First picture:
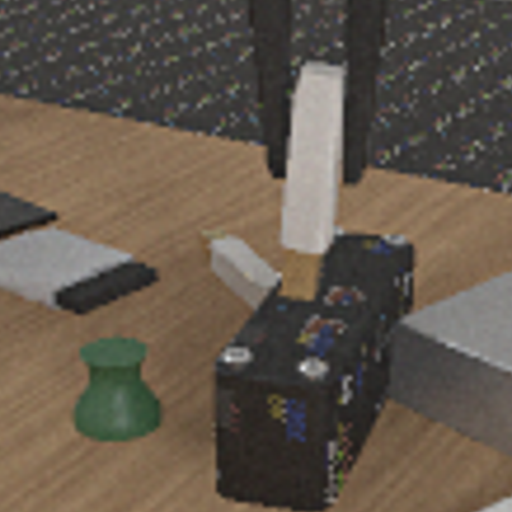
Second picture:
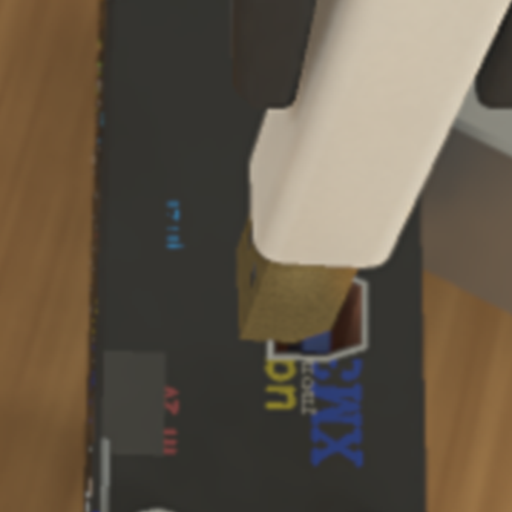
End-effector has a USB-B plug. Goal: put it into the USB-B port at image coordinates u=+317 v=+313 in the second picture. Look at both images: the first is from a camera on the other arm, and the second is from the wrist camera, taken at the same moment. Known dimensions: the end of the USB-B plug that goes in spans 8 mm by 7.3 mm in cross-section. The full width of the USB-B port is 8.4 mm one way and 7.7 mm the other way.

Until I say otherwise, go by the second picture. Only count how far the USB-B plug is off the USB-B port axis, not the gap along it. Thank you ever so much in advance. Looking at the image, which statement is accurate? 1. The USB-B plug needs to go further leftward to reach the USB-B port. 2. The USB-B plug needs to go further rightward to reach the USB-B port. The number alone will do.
2
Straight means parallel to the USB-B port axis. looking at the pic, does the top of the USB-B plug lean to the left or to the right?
right
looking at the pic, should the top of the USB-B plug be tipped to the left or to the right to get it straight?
left
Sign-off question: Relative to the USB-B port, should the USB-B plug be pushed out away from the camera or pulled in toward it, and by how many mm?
Out away from the camera, 6.2 mm
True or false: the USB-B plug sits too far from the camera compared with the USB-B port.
False
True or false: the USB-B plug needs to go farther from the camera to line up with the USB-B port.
True
